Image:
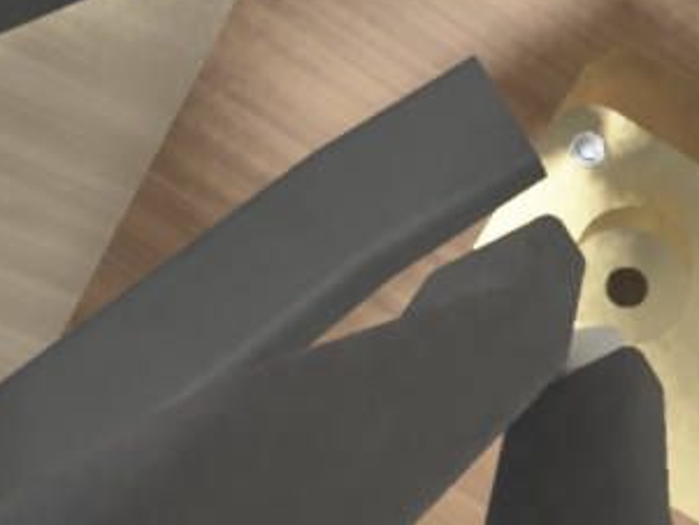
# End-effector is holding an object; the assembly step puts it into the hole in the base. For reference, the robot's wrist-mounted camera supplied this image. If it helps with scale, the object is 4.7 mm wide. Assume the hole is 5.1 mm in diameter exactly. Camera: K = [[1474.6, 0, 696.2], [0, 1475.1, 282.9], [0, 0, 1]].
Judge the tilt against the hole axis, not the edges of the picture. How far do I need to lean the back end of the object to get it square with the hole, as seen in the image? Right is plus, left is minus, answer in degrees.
13°
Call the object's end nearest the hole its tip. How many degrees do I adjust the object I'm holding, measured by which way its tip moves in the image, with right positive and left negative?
-13°
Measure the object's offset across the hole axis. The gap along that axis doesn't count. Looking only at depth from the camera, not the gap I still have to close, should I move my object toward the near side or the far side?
Toward the near side.
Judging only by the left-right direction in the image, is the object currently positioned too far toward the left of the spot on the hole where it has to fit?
Yes
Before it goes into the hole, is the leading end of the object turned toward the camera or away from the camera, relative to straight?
away
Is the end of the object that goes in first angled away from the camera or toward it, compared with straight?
away
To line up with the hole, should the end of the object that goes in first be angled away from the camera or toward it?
toward
